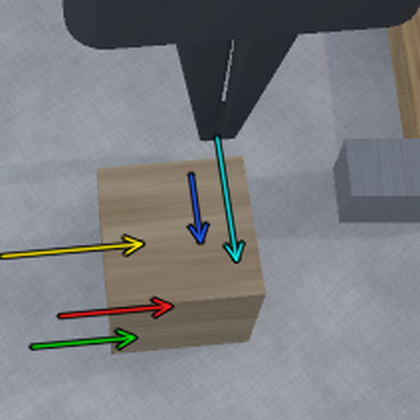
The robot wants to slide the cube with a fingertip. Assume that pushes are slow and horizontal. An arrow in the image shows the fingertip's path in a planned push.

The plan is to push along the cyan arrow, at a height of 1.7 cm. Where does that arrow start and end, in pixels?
From [217, 136] to [236, 260]

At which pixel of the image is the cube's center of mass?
[175, 258]

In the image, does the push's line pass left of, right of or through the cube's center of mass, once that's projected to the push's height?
Right of it

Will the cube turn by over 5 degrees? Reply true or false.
true
